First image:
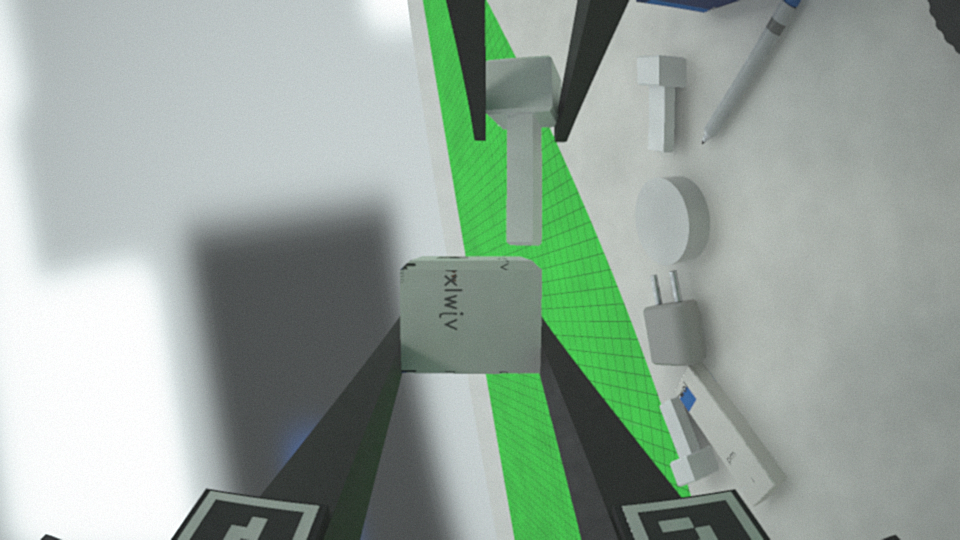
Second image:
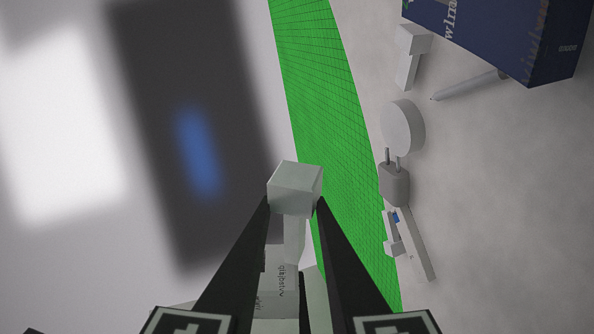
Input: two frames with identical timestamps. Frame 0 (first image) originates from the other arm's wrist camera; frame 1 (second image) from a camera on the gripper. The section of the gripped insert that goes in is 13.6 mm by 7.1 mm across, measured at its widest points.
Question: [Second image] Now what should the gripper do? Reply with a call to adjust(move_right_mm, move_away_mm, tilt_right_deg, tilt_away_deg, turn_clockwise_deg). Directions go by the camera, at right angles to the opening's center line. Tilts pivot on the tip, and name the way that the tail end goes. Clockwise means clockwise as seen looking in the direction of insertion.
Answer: adjust(-19.8, 0.3, -1, -2, -18)
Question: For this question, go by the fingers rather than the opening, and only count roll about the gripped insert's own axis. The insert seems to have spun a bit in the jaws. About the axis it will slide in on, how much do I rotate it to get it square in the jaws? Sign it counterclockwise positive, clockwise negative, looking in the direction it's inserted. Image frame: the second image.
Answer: 16°
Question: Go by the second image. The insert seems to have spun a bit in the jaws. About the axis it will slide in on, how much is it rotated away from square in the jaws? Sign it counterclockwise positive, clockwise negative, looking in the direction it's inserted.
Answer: -16°
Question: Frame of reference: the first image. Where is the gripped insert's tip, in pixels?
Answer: (524, 245)
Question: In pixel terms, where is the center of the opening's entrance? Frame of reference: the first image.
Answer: (453, 257)
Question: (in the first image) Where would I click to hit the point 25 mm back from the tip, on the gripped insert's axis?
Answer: (525, 156)
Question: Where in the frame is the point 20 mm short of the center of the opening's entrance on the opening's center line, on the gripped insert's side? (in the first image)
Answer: (453, 184)
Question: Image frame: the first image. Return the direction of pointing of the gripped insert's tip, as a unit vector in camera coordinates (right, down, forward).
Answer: [-0.01, 1.00, 0.02]
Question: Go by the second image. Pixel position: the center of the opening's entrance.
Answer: (257, 260)
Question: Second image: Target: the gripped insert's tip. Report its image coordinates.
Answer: (294, 255)
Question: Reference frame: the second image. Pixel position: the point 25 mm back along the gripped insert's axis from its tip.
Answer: (295, 220)
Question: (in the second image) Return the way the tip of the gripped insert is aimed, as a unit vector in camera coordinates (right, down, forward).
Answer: [-0.01, 0.85, 0.53]
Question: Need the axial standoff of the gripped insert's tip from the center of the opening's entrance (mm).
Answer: 3.4
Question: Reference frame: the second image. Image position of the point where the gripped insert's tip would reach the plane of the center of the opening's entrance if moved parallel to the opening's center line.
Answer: (294, 259)
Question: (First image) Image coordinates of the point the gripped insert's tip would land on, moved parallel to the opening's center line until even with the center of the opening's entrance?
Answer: (524, 257)
